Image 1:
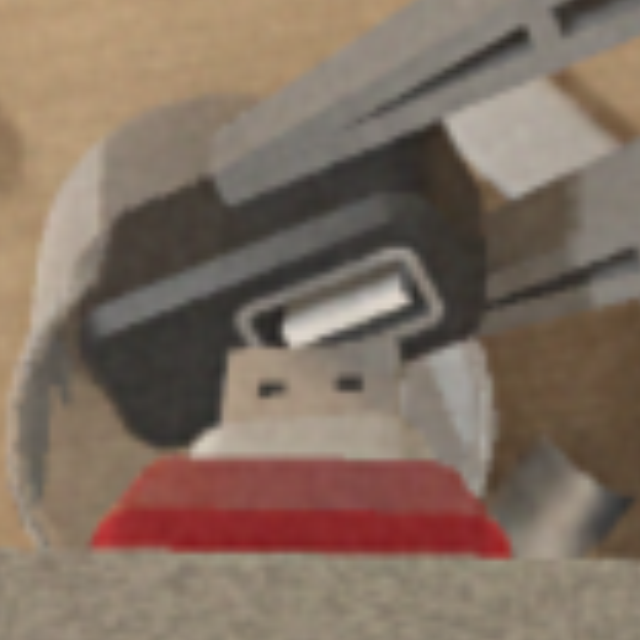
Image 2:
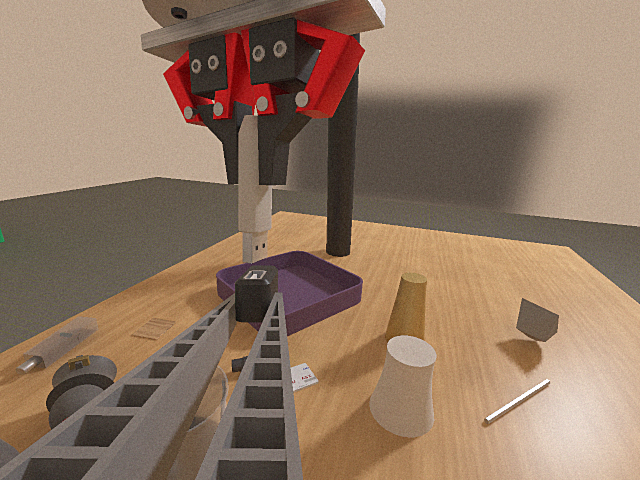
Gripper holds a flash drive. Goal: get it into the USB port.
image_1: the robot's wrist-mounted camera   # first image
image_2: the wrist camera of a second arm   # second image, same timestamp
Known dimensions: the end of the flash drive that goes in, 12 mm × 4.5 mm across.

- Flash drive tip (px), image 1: (316, 371)
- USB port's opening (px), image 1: (339, 314)
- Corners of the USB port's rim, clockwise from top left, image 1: (245, 316), (402, 255), (433, 313), (277, 373)
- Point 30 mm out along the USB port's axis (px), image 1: (310, 590)
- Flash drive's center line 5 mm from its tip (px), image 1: (313, 409)
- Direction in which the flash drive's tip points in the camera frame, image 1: [0.06, -0.32, 0.95]
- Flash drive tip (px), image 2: (255, 259)
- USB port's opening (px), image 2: (255, 274)
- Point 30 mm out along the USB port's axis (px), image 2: (254, 198)
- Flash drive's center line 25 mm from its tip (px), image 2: (255, 197)
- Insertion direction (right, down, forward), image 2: [-0.02, 0.99, 0.14]
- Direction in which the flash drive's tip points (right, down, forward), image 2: [-0.05, 0.98, 0.20]
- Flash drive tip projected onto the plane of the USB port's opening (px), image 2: (255, 273)
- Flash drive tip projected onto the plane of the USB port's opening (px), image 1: (321, 326)
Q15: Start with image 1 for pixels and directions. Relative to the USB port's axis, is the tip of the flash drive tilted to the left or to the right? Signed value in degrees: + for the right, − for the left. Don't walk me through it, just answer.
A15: -2
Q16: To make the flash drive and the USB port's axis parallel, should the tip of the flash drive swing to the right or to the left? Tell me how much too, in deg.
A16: 2 degrees right
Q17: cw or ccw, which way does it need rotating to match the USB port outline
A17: ccw
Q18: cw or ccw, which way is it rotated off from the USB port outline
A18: cw
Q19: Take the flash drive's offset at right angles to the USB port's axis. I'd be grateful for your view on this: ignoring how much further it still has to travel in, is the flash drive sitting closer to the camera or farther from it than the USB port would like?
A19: farther
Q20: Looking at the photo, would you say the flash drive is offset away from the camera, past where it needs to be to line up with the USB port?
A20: Yes
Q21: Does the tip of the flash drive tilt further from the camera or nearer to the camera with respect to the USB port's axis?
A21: Further
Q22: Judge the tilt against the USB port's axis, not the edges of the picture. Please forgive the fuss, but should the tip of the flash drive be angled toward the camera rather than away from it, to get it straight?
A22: Yes
